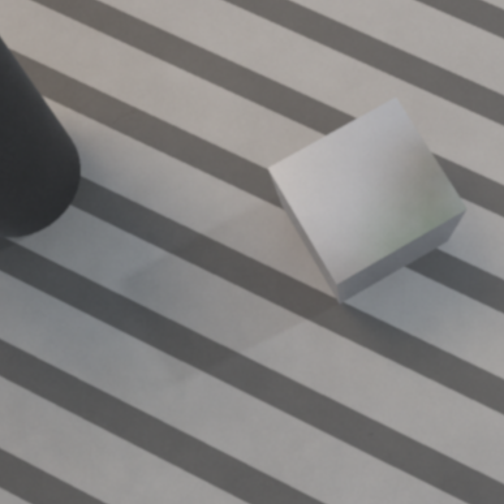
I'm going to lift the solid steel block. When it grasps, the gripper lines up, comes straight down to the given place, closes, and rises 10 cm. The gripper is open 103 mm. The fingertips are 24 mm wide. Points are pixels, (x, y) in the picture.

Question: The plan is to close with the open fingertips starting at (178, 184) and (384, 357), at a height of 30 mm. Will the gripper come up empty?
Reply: Yes
